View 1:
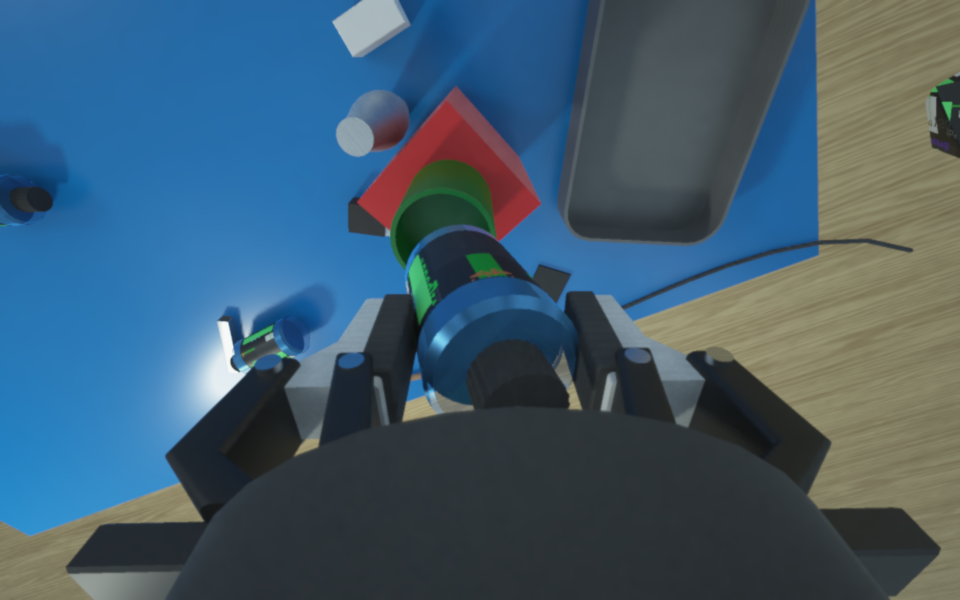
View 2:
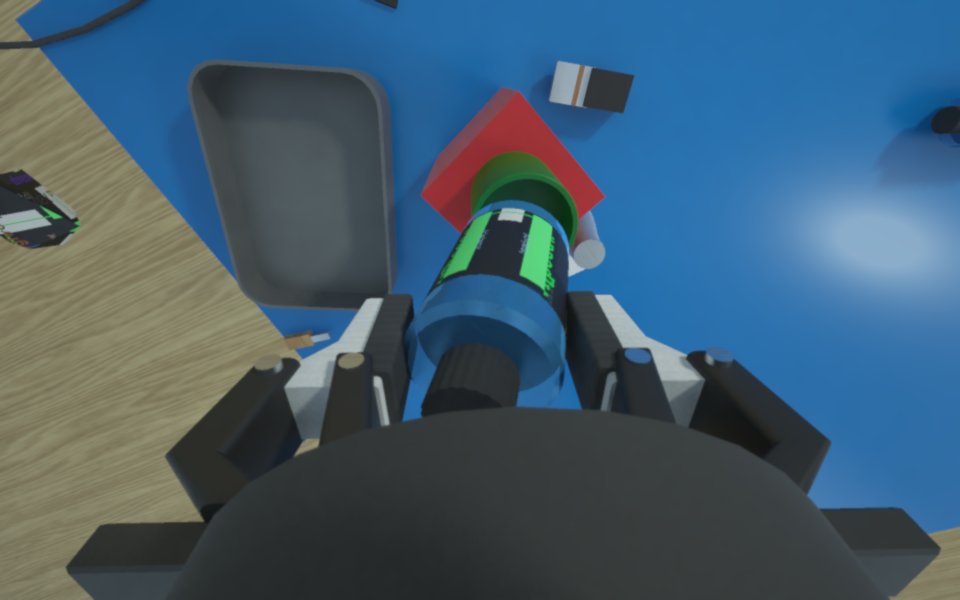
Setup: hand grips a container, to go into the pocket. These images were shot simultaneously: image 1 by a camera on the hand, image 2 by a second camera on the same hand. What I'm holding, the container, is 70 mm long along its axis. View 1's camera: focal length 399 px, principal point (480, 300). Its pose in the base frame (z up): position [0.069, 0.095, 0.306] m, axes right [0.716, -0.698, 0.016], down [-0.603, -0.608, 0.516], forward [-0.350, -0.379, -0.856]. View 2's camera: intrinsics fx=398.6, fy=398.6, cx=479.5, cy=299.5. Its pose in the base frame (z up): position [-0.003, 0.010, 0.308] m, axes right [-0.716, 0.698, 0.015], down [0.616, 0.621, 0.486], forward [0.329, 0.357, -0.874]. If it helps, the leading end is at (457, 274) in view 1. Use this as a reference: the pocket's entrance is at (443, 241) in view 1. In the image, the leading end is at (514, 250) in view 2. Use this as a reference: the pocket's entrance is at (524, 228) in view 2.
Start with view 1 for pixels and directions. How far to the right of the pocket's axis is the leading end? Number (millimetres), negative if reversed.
6.5
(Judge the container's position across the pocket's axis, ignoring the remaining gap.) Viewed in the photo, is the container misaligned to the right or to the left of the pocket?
Right
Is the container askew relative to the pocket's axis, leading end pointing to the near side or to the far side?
Far side
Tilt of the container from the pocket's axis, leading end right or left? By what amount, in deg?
11 deg left
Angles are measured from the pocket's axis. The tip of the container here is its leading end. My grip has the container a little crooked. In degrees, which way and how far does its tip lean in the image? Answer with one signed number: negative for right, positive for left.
11°
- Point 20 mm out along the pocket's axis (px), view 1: (439, 263)
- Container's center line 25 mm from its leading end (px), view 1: (473, 306)
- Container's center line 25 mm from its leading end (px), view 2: (502, 291)
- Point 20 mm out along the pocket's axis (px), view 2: (531, 247)
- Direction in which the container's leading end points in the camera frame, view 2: [0.20, -0.55, 0.81]
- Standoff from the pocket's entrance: 25.6 mm
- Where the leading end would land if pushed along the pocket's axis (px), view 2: (508, 224)
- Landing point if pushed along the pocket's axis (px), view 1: (459, 244)
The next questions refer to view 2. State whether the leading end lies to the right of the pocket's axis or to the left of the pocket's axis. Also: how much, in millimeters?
5.6 mm left
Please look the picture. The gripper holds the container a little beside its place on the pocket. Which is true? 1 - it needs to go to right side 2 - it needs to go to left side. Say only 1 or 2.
1
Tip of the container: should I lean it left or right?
Left.
